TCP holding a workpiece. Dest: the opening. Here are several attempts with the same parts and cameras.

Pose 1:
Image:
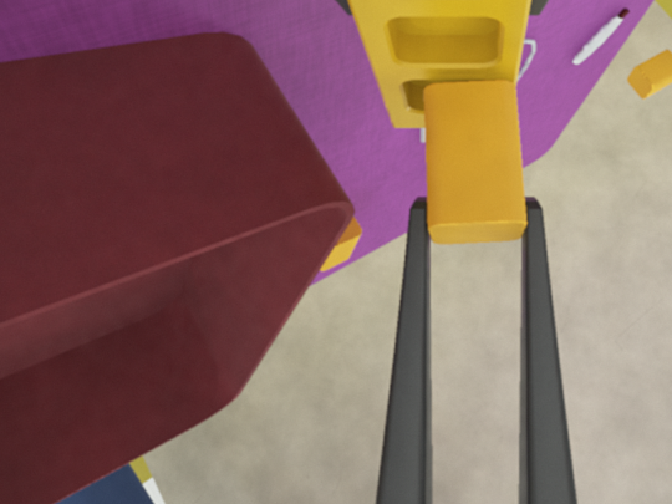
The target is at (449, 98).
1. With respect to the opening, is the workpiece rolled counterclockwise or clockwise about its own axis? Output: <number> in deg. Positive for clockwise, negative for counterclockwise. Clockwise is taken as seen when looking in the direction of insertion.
0
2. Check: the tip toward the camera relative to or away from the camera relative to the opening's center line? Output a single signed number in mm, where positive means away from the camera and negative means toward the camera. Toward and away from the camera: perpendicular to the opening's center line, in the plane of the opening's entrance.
-3.7
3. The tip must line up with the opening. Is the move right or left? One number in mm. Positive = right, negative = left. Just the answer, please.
-4.8
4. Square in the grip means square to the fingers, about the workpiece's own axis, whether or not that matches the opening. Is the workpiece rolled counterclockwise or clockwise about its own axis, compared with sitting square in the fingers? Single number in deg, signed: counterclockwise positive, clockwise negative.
0

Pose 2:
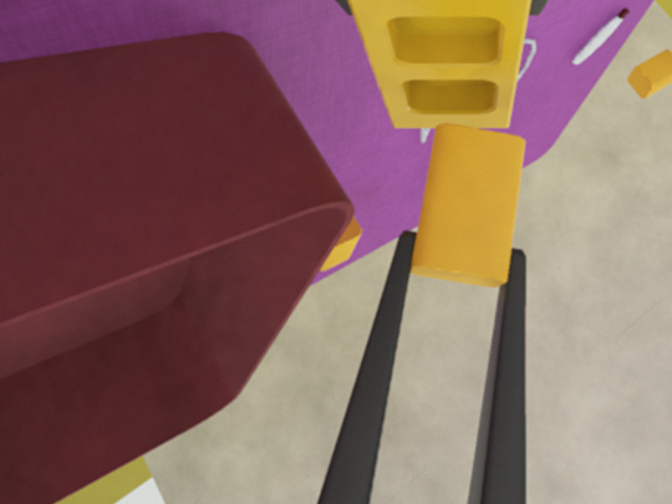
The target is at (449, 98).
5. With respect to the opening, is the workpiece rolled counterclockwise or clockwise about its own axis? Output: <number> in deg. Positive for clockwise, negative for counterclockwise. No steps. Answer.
5
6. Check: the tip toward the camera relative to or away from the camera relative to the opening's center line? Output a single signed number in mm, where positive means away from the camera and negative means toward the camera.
0.6
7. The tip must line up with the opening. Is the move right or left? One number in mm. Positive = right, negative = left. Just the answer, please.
-6.7
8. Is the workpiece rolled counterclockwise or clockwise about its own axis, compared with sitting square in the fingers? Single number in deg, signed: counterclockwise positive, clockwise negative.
0

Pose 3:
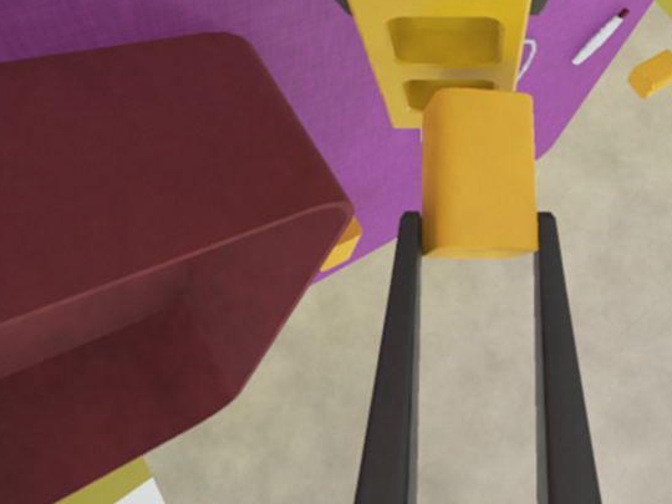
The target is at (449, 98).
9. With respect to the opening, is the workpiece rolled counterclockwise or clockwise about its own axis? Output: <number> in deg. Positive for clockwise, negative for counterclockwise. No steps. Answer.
15
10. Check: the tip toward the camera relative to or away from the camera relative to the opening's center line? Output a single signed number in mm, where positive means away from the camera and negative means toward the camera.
-14.2
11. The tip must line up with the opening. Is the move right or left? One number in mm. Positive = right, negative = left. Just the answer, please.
-5.9
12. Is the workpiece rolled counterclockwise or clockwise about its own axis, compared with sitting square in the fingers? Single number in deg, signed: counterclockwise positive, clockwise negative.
-15

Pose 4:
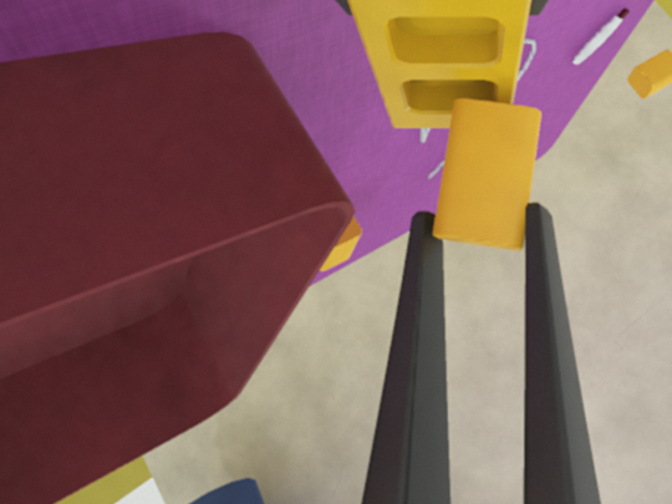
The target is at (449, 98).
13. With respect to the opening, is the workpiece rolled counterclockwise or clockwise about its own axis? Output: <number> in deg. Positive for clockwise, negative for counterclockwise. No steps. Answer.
-3
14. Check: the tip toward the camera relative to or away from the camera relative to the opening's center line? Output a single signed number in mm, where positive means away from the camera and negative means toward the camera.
3.9
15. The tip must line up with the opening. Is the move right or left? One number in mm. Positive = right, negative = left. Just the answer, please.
-11.8
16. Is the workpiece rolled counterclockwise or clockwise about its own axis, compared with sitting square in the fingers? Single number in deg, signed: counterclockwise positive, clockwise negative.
-18
